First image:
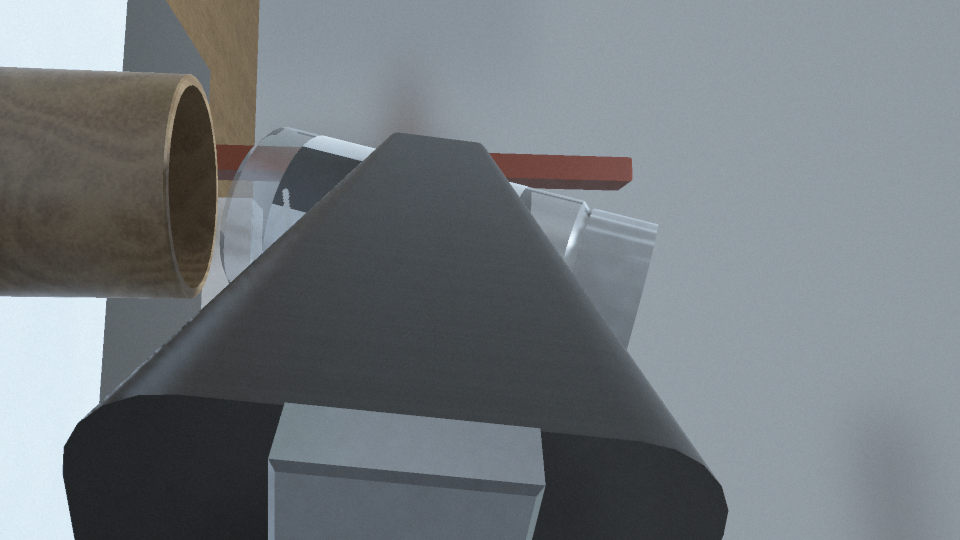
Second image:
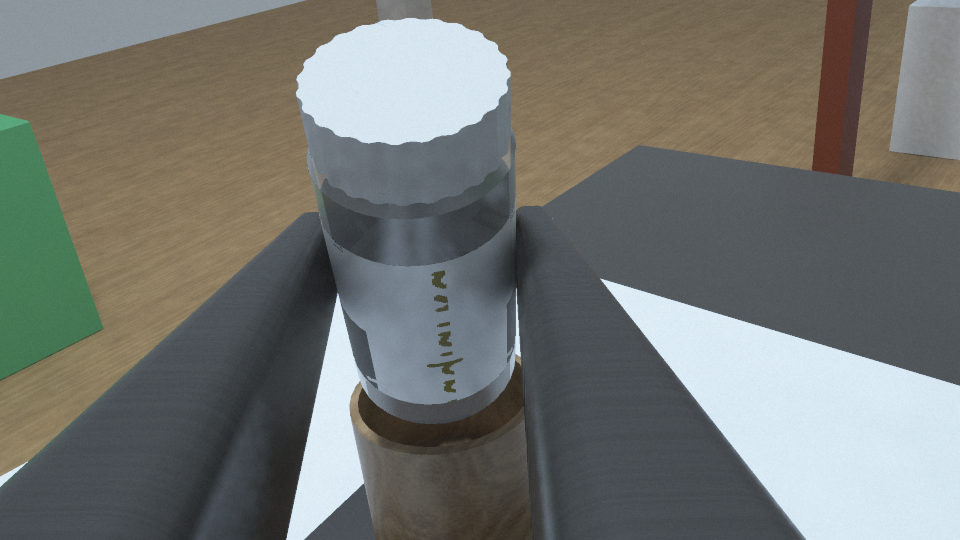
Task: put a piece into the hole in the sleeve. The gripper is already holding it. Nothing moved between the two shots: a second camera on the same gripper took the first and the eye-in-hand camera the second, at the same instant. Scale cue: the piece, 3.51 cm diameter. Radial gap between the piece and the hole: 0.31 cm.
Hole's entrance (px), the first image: (195, 187)
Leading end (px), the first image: (261, 211)
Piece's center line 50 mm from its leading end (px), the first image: (501, 276)
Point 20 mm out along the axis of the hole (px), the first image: (294, 190)
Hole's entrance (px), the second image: (443, 390)
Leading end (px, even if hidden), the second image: (436, 360)
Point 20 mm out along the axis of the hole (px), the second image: (433, 319)
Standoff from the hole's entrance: 14.4 mm
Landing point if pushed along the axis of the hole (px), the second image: (444, 412)
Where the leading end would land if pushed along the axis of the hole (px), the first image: (186, 209)

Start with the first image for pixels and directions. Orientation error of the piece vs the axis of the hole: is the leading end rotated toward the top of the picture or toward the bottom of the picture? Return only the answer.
Up

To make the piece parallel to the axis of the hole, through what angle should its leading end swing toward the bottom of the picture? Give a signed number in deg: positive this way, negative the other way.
13

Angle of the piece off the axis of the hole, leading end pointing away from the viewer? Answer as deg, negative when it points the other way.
17

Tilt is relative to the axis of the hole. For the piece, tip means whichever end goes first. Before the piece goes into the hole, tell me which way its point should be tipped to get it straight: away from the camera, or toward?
Toward

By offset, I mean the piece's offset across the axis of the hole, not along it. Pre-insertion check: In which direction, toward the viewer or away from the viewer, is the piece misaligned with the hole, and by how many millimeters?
Toward the viewer, 7.4 mm

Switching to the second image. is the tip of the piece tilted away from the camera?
yes

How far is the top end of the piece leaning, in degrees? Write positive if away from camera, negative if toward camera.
-21°
